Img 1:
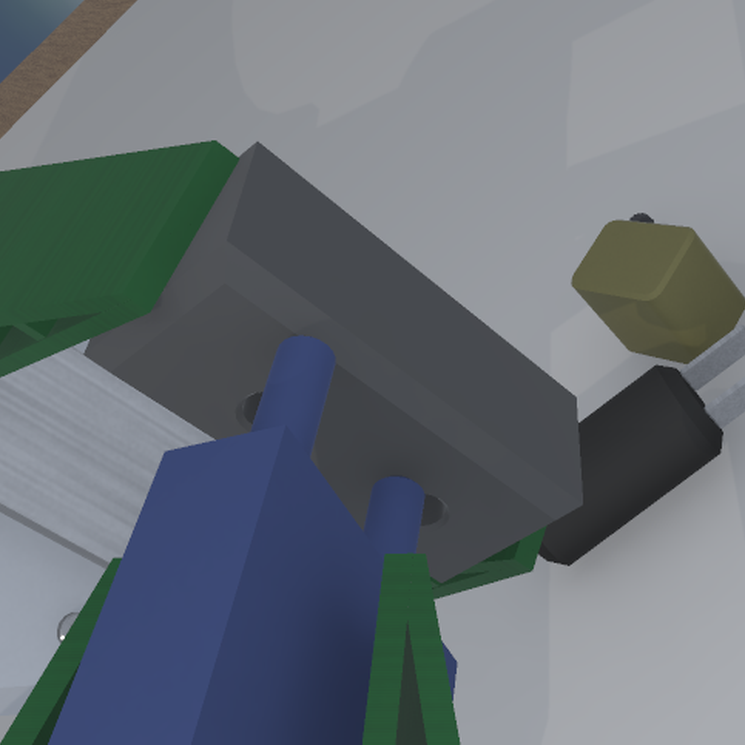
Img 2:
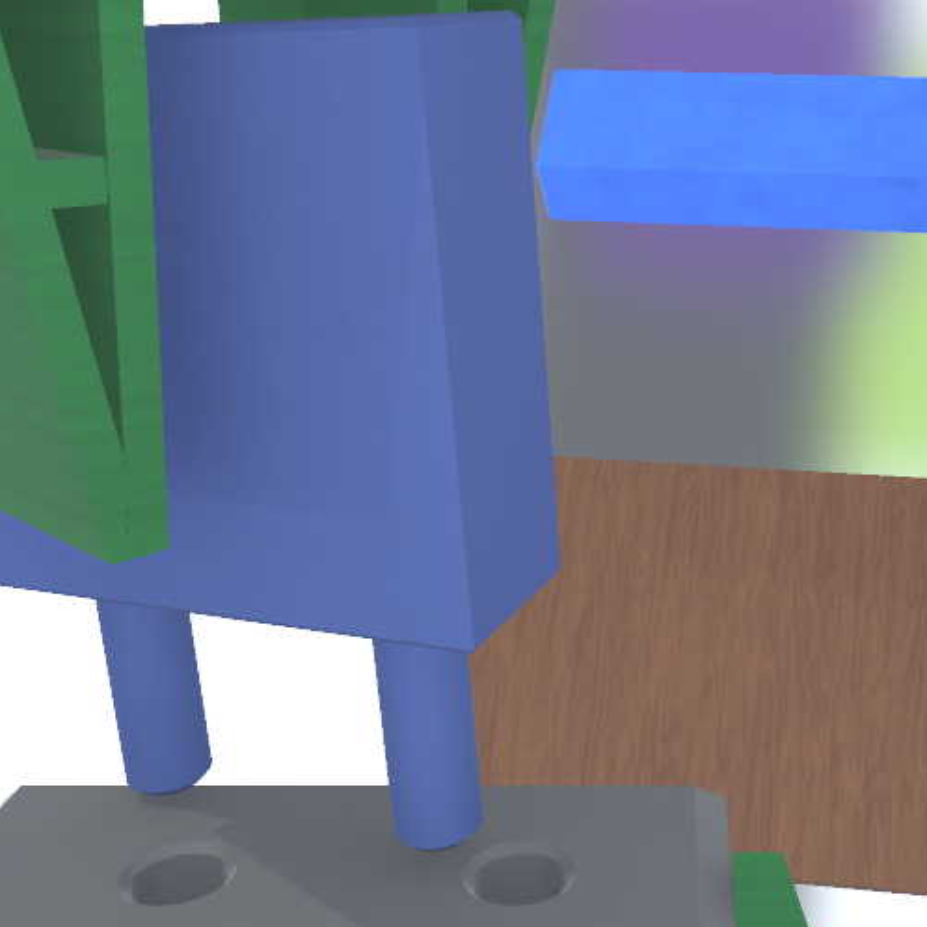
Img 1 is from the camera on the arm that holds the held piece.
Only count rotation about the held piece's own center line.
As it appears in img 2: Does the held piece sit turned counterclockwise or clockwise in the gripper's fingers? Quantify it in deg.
19° counterclockwise

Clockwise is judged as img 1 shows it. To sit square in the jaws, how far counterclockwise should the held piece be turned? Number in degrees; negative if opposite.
-19

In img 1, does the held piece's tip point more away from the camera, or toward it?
away

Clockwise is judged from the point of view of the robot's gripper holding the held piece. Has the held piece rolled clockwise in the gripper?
no
